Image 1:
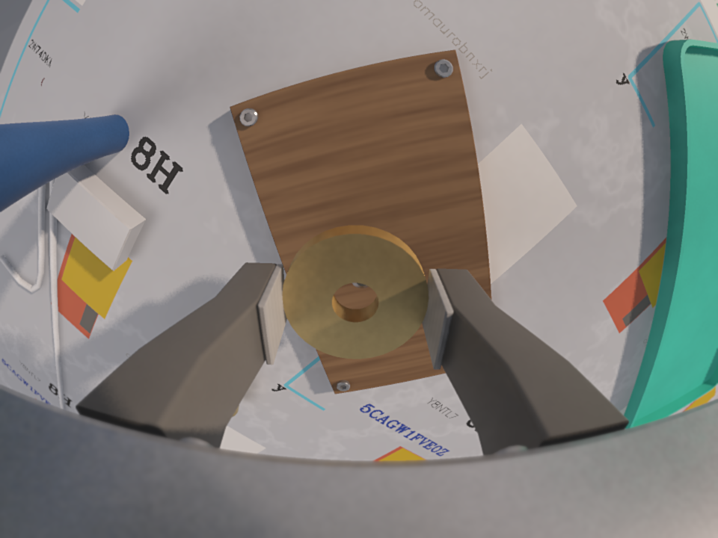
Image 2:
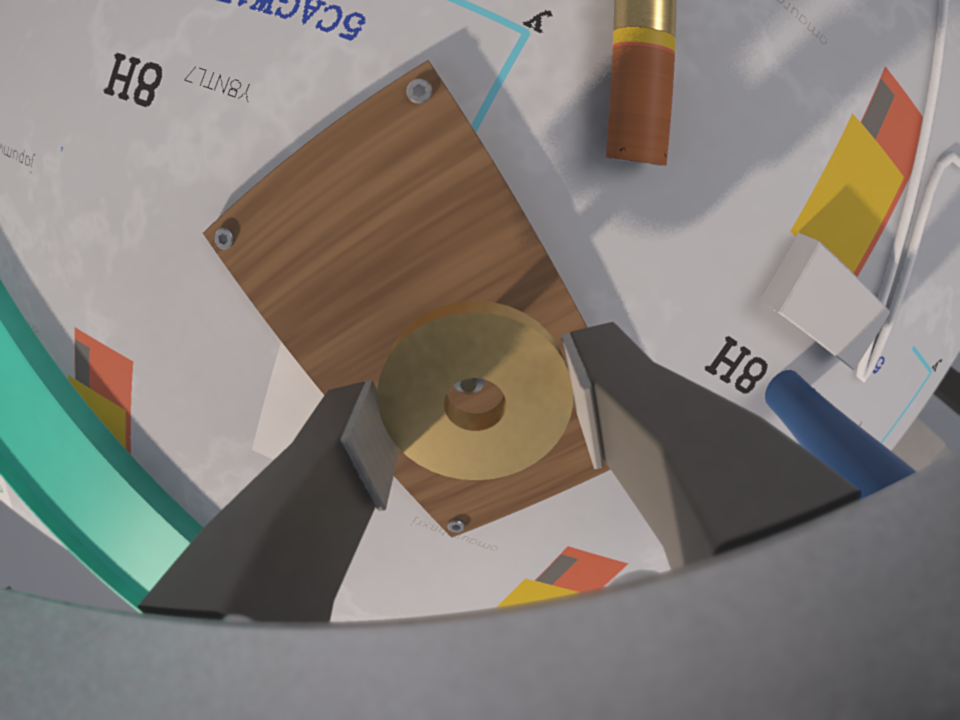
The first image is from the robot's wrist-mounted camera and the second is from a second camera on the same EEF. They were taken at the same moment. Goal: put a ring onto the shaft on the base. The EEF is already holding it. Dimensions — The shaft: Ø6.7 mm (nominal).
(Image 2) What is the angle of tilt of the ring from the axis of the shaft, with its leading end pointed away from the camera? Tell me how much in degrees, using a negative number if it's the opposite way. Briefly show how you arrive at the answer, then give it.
If it were straight, the ring would be seen about 30° from end-on
It's seen about 30° from end-on
Its tail end leans 30 - 30 = 0°
Final answer: 0
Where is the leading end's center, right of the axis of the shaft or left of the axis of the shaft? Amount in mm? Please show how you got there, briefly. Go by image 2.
Leading end at (475, 388), shaft at (468, 385)
Gap along the axis ≈ 4.0 mm
Pushed straight on, it lands at (475, 379)
Its miss has a component of 7.0 px right
Scale that way ≈ 4.69 px/mm
Offset = 7.0 / 4.69 = 1.5 mm
Final answer: right, 1.5 mm
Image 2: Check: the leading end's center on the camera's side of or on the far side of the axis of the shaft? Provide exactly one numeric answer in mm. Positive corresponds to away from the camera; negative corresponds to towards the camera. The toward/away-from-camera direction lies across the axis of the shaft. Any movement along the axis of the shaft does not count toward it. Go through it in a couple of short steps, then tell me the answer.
Image 2: leading end at (475, 388), shaft at (468, 385)
Image 1: leading end at (355, 290), shaft at (362, 280)
Let g be the gap along the axis, d the offset away from image 2's camera, and s the offset to the right in image 2
s ≈ 1.5 mm
In image 2 it looks 0.7 mm out along the axis: 0.5 g + 0.87 d - 0.01 s = 0.7
In image 1 it looks 2.7 mm out along the axis: 0.47 g - 0.83 d - 0.31 s = 2.7
Solving: g = 4.1 mm, d = -1.5 mm
Final answer: -1.5
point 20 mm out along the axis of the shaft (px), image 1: (363, 321)
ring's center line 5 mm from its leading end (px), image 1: (355, 300)
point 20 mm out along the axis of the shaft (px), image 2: (465, 440)
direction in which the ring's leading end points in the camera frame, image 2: [0.00, -0.45, 0.90]
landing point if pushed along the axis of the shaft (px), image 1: (355, 283)
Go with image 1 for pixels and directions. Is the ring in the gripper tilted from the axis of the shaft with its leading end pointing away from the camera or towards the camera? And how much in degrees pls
0°
